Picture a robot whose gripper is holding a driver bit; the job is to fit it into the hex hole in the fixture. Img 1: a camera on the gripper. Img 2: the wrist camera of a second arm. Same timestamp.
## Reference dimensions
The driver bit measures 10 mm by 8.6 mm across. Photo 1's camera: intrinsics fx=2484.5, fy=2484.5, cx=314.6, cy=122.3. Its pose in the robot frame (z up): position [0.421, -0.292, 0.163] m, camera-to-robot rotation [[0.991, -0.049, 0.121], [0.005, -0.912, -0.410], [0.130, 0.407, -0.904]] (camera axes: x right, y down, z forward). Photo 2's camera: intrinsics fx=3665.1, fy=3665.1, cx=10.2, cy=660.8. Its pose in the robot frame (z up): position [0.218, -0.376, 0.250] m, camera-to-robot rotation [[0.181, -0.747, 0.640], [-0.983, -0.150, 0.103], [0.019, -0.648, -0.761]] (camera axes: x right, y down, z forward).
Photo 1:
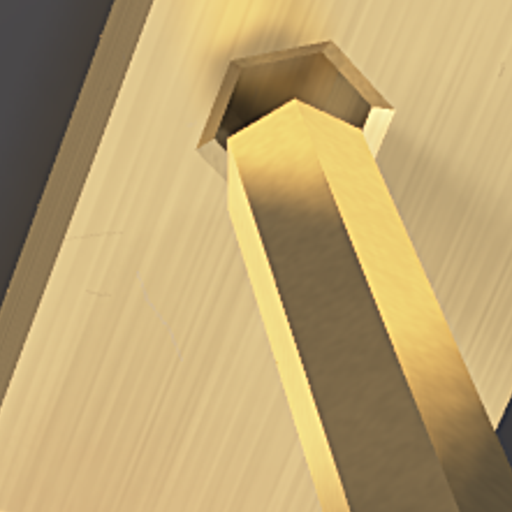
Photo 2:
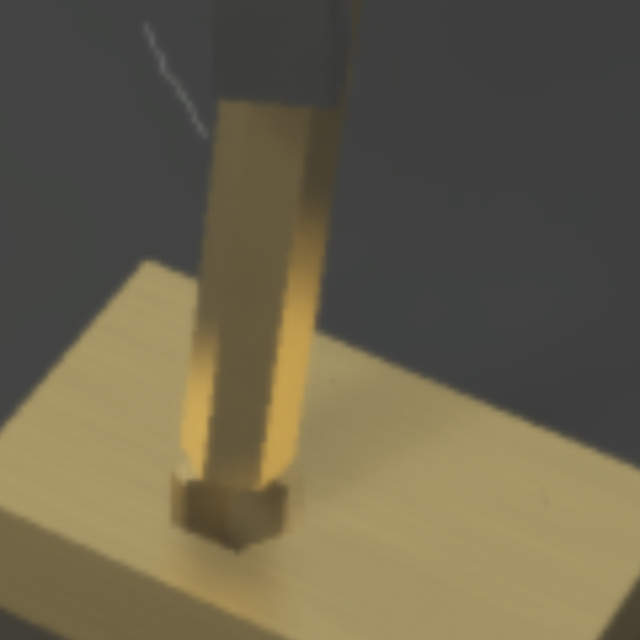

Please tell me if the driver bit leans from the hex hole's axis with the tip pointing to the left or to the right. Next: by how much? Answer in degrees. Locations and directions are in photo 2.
1 degree left
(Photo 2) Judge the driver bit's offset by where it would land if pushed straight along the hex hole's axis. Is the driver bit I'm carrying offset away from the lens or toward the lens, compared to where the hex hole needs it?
It's offset toward the lens.
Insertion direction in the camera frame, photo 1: [-0.13, -0.41, 0.90]
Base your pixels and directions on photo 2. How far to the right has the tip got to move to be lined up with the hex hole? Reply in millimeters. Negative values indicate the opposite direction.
+0.4
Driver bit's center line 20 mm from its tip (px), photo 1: [350, 318]
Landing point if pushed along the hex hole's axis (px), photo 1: [281, 126]
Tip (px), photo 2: [236, 456]
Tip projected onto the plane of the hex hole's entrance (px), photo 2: [231, 504]
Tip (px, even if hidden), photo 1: [292, 165]
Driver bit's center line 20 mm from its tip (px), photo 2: [259, 283]
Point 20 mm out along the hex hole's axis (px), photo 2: [252, 335]
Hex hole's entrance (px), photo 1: [295, 130]
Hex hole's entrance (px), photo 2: [236, 497]
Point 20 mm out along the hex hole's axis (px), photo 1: [336, 267]
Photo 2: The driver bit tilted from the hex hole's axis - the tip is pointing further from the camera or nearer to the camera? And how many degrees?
2 degrees nearer
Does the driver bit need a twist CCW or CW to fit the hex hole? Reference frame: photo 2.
It needs a 21° twist CW.
